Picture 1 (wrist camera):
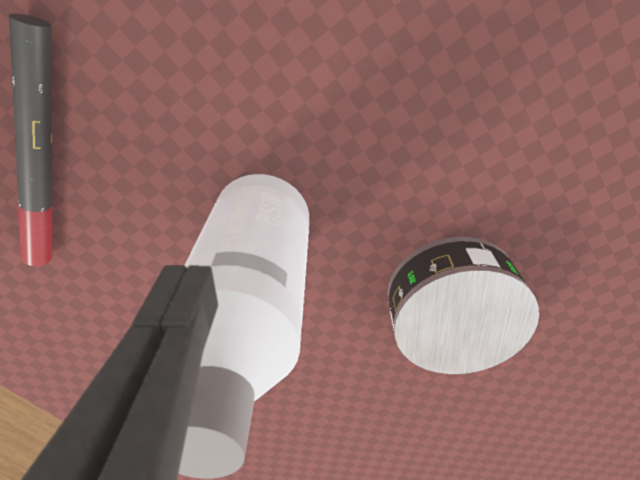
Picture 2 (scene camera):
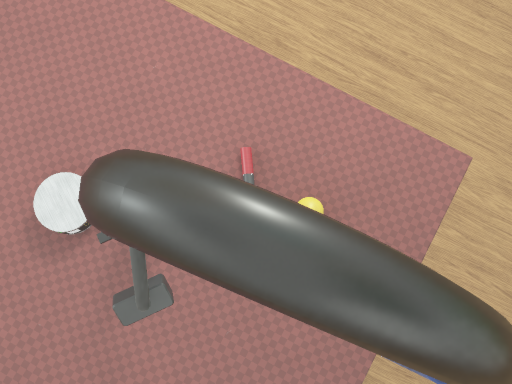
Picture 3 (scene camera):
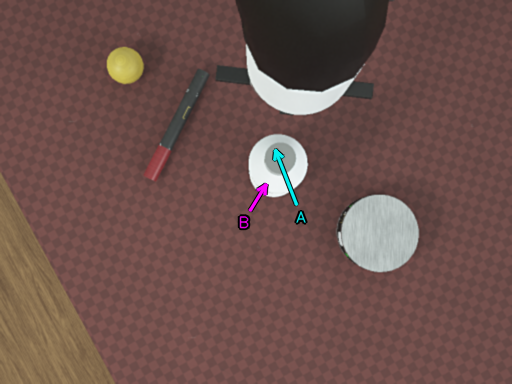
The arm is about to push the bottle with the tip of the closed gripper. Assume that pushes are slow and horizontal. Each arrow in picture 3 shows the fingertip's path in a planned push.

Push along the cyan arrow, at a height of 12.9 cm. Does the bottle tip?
Yes.
